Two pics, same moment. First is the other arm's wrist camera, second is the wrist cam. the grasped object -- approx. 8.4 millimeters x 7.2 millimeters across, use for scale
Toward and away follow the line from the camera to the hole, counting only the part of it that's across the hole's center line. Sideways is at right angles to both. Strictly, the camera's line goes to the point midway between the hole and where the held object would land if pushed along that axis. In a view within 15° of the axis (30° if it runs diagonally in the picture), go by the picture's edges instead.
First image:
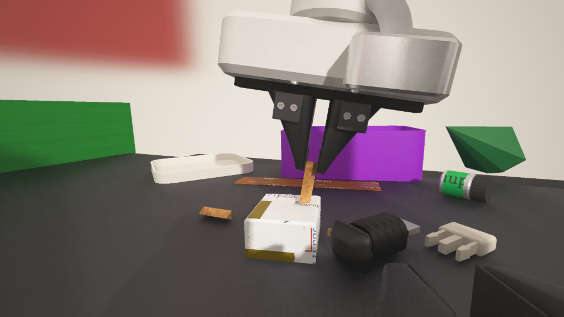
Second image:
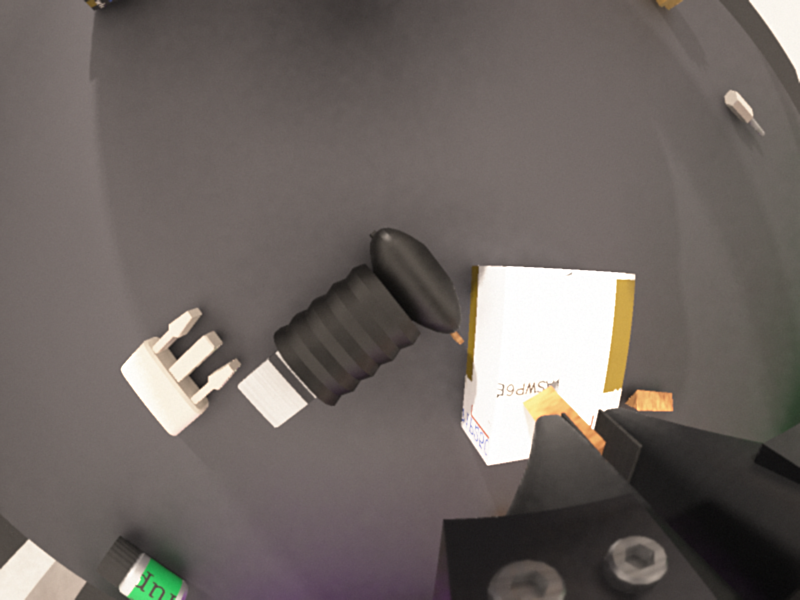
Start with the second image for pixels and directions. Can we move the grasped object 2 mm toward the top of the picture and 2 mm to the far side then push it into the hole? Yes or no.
No. Tilt the grasped object's tail end 7° toward the top of the picture and 7° to the far side, pivoting on its tip. Then make that move, and slide it straight in.
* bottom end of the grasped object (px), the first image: (303, 201)
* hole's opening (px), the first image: (298, 203)
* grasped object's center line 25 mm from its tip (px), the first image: (309, 167)
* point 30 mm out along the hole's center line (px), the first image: (298, 161)
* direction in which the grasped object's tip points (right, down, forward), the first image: [-0.15, 0.97, 0.18]
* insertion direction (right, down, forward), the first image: [0.02, 0.98, 0.18]
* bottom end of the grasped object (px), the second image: (539, 400)
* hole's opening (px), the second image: (548, 396)
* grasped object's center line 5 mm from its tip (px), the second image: (546, 409)
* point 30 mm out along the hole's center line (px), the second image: (625, 450)
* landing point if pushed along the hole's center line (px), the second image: (537, 399)
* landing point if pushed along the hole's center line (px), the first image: (303, 203)
